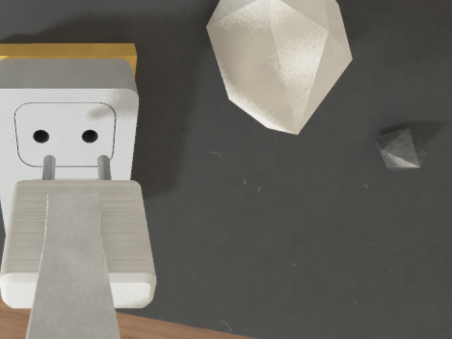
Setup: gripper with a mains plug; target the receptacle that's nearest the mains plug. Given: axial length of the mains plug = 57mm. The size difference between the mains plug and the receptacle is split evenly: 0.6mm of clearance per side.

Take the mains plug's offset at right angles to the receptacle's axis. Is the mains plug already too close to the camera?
Yes

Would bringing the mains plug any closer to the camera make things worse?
Yes

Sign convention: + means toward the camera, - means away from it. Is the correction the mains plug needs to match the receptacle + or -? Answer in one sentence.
The correction is -.

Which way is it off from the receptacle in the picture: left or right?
Right

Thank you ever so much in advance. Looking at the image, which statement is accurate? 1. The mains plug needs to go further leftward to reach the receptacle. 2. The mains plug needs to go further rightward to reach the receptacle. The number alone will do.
1
